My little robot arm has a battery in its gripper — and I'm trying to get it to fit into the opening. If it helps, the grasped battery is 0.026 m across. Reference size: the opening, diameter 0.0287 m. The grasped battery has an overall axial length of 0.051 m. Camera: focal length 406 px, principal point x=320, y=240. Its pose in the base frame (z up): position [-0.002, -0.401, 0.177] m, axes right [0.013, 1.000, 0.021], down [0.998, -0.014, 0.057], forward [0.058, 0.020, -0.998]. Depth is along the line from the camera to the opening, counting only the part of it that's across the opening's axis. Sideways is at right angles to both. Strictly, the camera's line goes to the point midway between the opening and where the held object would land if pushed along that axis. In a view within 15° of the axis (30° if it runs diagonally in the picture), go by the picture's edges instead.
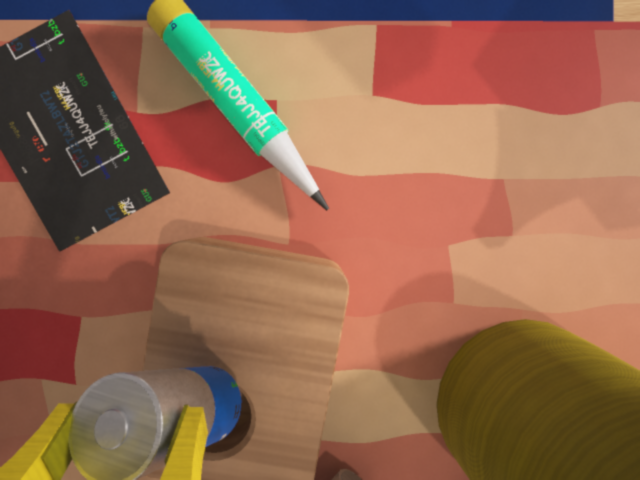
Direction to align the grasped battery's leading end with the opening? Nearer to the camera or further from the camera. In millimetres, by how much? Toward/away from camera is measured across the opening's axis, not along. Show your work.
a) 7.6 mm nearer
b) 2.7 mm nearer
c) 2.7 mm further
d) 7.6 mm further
Leading end at x=207, y=403, opening at x=212, y=419
Gap along the axis ≈ 5.8 mm
Pushed straight in, it lands at x=211, y=396
Its miss has a component of 19.8 px nearer to the camera
Scale that way ≈ 2.6 px/mm
Offset = 19.8 / 2.6 = 7.6 mm
Answer: d
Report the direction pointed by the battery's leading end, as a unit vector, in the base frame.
[0.32, 0.22, -0.92]
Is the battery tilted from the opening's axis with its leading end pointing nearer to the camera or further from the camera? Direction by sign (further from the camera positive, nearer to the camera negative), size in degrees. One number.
11
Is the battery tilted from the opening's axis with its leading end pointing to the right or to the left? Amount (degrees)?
20 degrees right
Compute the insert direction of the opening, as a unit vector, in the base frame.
[0.00, 0.00, -1.00]
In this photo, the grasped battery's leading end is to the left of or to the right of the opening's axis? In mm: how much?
4.1 mm left
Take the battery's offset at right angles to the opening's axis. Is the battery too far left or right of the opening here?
left
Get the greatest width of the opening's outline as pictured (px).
76
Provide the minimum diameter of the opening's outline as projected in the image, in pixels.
73
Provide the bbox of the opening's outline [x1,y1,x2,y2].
[174, 381, 250, 455]
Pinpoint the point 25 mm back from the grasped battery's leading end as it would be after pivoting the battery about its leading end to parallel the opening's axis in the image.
x=186, y=442
